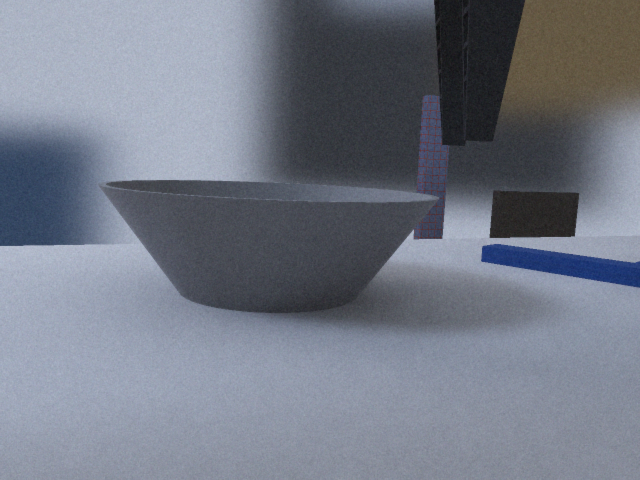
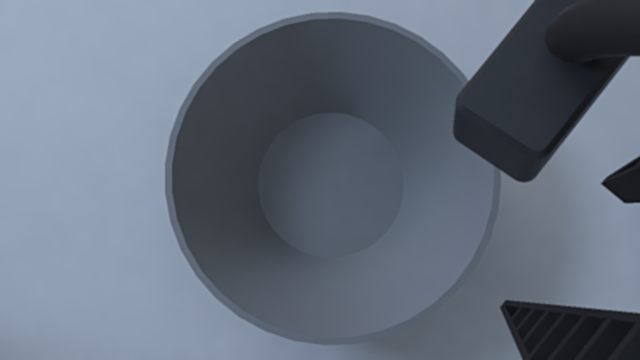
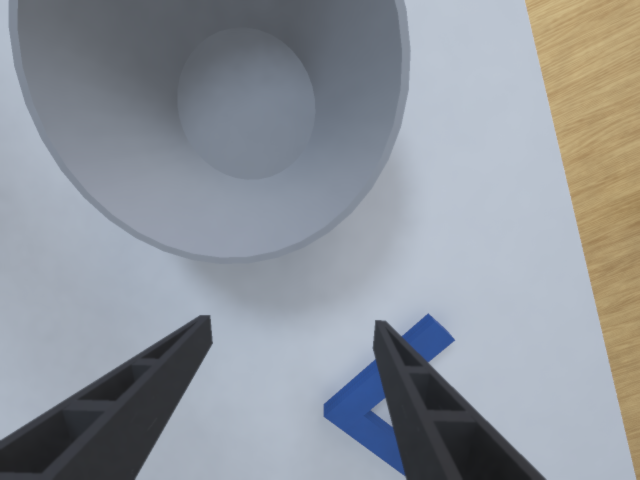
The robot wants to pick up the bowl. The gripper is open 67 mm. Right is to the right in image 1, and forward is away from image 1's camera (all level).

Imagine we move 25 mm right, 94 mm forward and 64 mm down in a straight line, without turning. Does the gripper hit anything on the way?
No.
